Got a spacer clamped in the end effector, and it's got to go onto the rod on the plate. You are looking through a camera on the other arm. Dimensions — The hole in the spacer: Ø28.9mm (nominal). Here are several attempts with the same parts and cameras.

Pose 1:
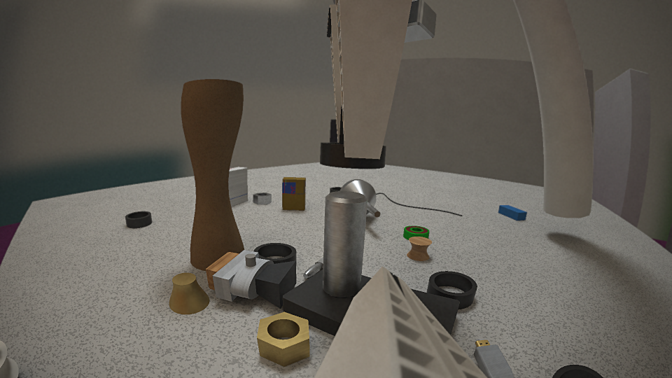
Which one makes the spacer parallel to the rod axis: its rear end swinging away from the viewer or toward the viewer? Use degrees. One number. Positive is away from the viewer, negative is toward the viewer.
0
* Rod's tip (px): [346, 194]
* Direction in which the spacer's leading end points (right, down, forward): [-0.05, 0.98, 0.20]
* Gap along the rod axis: 17.1 mm

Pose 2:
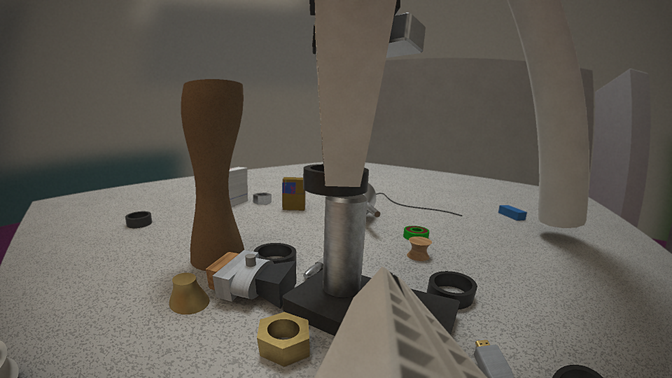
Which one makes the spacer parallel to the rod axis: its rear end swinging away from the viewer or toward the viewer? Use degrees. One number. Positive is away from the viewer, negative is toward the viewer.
2
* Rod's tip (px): [346, 194]
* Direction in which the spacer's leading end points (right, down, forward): [-0.04, 0.97, 0.23]
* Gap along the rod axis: 3.3 mm

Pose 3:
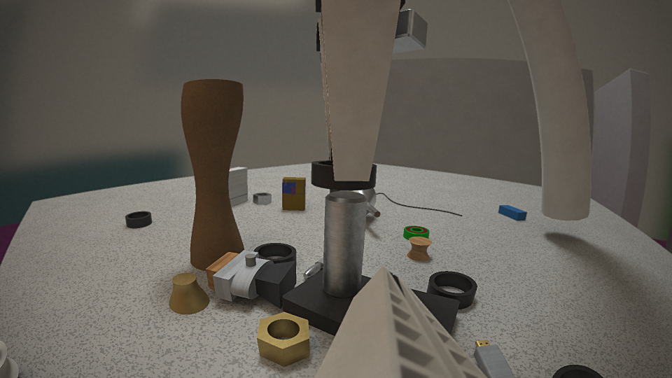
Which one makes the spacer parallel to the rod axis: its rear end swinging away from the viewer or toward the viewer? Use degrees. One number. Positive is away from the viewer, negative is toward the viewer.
0
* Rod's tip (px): [346, 194]
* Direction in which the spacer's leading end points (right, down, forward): [-0.04, 0.98, 0.20]
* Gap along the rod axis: 6.0 mm

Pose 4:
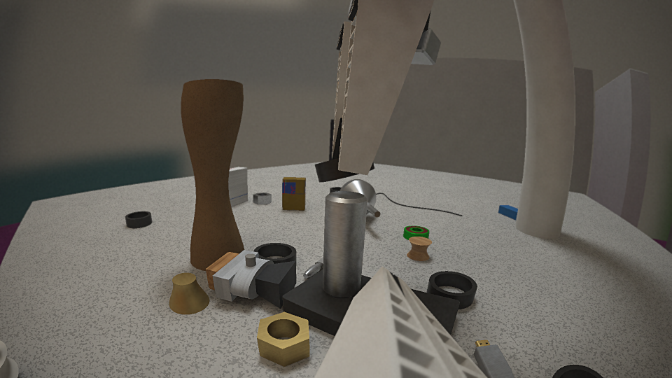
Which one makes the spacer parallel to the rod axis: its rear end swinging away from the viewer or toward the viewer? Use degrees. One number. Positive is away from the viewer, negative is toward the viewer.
-4
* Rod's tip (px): [346, 194]
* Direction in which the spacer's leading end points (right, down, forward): [0.24, 0.96, 0.11]
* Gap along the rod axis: 8.4 mm

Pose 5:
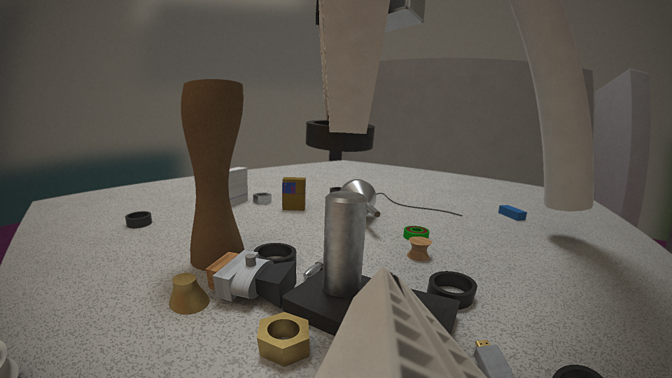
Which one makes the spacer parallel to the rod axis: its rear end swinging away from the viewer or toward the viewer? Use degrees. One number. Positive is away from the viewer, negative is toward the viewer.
8
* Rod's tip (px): [346, 194]
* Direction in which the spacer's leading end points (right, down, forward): [-0.07, 0.94, 0.34]
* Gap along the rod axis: 28.0 mm
